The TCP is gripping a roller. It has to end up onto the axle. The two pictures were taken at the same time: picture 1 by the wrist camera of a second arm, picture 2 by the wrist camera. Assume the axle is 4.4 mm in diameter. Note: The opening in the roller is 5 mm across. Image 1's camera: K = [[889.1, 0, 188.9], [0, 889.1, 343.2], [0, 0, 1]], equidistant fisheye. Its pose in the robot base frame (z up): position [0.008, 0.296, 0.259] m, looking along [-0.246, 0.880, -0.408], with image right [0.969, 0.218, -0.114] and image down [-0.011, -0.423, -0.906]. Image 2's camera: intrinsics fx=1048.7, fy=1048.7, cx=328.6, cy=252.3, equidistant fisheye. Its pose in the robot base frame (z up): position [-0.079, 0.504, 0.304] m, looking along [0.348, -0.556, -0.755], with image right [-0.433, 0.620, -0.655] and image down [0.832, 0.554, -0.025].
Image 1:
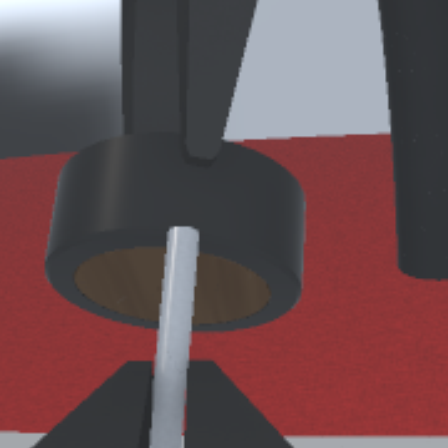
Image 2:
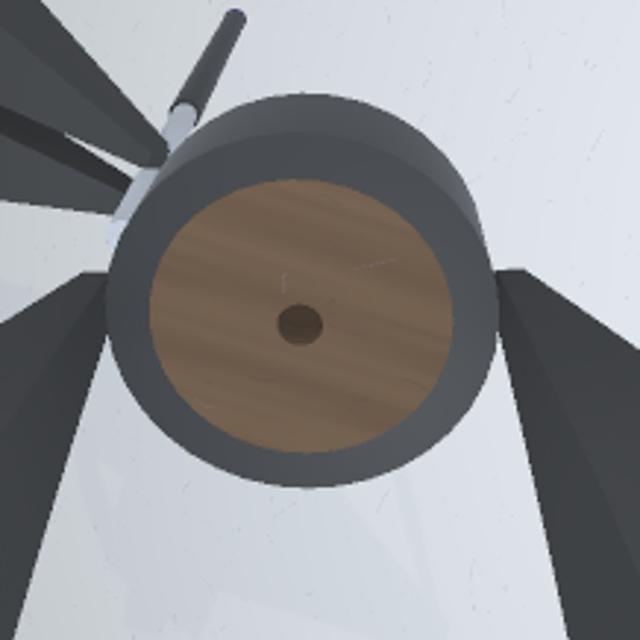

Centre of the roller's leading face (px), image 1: (171, 290)
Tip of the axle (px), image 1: (183, 233)
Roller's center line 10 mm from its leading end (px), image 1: (177, 236)
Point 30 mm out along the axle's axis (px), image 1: (199, 68)
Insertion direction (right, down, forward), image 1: [-0.08, 0.93, -0.35]
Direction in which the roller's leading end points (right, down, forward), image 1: [-0.09, 0.94, -0.32]
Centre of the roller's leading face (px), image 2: (309, 262)
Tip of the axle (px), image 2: (122, 236)
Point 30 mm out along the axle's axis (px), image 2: (67, 346)
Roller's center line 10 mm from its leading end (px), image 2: (304, 296)
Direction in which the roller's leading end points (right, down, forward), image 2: [0.04, -0.38, 0.92]
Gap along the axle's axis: 1.6 mm
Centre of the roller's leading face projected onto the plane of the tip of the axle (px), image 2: (309, 257)
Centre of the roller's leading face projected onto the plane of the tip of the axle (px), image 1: (171, 298)
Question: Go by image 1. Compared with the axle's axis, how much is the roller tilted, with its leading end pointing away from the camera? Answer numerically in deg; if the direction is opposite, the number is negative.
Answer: 2
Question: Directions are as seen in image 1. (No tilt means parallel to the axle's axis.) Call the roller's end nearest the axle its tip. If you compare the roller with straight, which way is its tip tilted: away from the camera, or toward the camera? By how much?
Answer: Away from the camera, 2 degrees
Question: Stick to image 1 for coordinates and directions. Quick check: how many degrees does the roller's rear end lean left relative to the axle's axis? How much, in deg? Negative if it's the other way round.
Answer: 0
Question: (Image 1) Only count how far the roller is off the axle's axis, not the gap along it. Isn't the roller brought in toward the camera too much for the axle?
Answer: No
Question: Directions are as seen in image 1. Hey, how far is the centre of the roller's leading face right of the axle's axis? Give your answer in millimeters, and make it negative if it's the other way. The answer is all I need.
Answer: -1.0
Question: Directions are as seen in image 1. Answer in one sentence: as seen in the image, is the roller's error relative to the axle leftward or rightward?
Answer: Its error is leftward.
